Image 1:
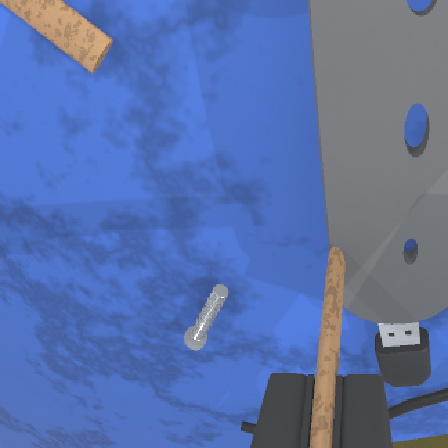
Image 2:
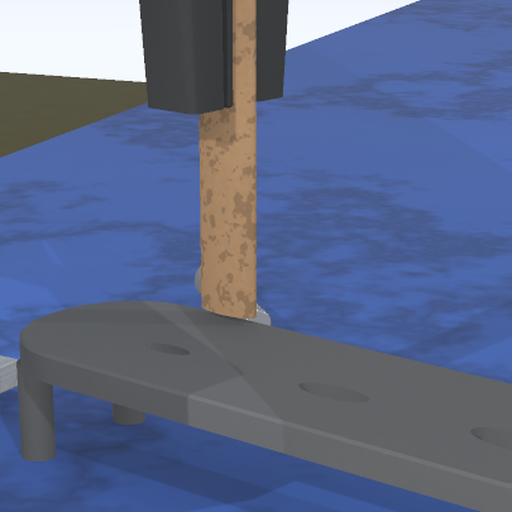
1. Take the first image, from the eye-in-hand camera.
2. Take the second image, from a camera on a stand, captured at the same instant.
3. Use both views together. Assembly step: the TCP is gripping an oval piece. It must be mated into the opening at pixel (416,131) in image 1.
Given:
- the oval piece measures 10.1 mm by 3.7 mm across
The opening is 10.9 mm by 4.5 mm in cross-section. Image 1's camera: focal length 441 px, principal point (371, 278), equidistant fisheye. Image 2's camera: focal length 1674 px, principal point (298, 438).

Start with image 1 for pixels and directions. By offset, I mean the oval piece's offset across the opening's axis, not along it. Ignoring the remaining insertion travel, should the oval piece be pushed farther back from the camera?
No.
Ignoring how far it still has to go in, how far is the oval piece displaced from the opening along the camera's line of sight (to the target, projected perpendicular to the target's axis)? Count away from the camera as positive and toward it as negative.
+31.5 mm
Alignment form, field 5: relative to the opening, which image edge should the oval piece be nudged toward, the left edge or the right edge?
Right edge
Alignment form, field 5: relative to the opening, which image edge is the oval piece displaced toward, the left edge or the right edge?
Left edge
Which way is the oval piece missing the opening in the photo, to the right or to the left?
It's missing it to the left.
